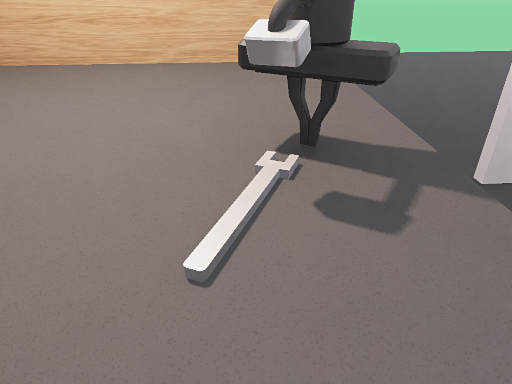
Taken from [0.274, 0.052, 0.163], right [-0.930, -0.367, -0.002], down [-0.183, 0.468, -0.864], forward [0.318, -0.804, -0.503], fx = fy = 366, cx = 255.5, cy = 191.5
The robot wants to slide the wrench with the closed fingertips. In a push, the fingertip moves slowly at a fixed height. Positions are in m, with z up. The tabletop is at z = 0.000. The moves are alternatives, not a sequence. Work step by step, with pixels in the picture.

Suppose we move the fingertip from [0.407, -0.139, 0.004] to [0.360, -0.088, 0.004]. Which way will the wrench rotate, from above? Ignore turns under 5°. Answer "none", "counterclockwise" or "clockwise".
Center of mass: [252, 196]
Path: [185, 222] to [207, 284]
Looking along the push, its line passes 0.061 m right of the center of mass.
Pushing on the right turns it counterclockwise.
Answer: counterclockwise

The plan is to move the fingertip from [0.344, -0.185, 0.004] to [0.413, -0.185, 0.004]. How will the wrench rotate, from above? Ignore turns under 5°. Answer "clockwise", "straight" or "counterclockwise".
Center of mass: [252, 196]
Path: [283, 208] to [207, 193]
Looking along the push, its line passes 0.009 m left of the center of mass.
Pushing on the left turns it clockwise.
Answer: clockwise
